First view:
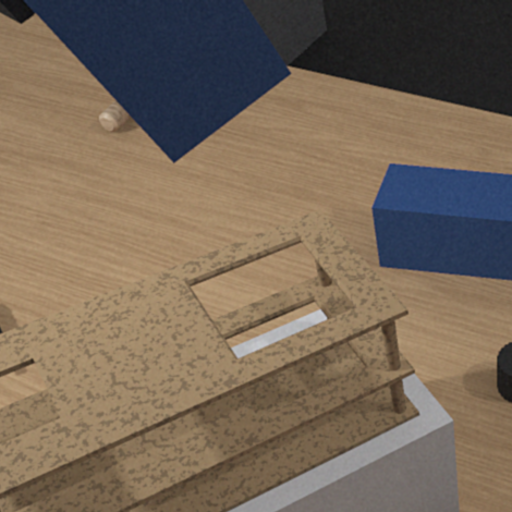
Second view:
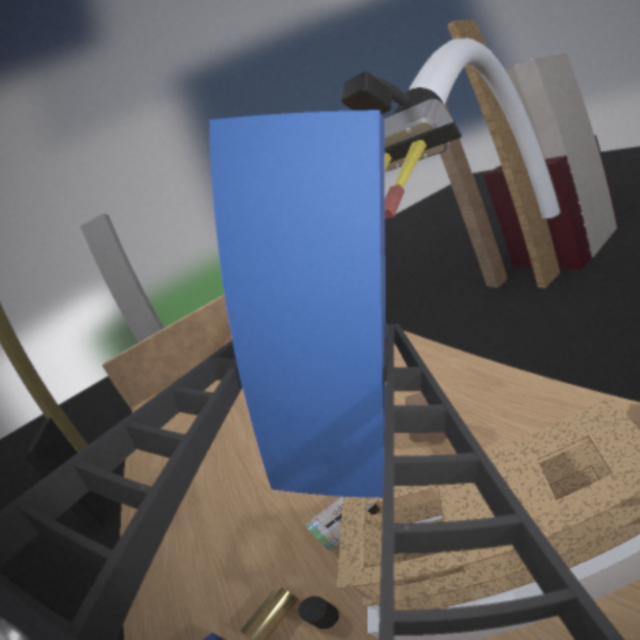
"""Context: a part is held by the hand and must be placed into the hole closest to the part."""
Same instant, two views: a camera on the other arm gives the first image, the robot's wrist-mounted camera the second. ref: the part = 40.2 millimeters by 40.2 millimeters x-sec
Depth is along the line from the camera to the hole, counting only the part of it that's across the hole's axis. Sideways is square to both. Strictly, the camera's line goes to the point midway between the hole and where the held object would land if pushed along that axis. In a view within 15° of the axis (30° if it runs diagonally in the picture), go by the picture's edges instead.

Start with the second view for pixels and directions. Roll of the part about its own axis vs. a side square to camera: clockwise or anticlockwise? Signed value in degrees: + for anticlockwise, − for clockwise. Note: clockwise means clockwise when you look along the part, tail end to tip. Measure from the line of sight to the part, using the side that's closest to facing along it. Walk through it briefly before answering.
Across its tip, its midline runs from (283, 451) to (386, 457)
Square to the camera, that would run from (282, 459) to (385, 449)
So it's rolled about 13° clockwise
So: -13

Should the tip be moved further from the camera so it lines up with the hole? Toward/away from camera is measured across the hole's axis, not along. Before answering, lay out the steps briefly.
The second view: tip at (333, 456), hole at (401, 525)
The first view: tip at (207, 84), hole at (271, 293)
Let g be the gap along the axis, d the offset away from the second view's camera, and s the offset to the right in the second view
s ≈ -4.8 mm
In the second view it looks 37.3 mm out along the axis: 0.6 g + 0.8 d + 0.01 s = 37.3
In the first view it looks 60.6 mm out along the axis: 0.76 g - 0.48 d - 0.45 s = 60.6
Solving: g = 72.2 mm, d = -7.5 mm
So: yes

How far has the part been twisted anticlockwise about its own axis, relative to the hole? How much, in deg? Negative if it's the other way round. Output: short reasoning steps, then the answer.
Across its tip, its midline runs from (283, 451) to (386, 457)
Matched to the hole, that would run from (283, 453) to (386, 456)
So it's rolled about 2° clockwise
So: -2

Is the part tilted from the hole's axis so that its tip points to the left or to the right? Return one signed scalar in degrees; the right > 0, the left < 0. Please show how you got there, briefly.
Tip at (333, 456)
50 mm back along its center line: (321, 349)
If it were straight, that would be at (267, 356)
The difference has a component of 48.7 px to the right
At about 3.01 px/mm, that's 48.7 / 3.01 = 16.2 mm
Its tail end leans asin(16.2 / 50) = 19° that way, so its tip points to the left
So: -19

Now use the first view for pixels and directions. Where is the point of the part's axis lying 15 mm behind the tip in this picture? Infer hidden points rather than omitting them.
(174, 42)

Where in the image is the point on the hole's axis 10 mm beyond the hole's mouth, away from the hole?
(264, 271)

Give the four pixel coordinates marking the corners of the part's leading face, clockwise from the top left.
(129, 94), (237, 12), (291, 73), (173, 163)

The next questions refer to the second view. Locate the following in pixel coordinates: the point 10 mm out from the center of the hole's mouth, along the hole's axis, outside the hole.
(394, 516)

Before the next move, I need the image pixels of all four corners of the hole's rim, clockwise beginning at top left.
(363, 503), (436, 484), (447, 549), (362, 566)

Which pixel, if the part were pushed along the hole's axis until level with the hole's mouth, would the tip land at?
(401, 539)

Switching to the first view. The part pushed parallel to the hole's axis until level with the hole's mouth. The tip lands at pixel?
(261, 278)
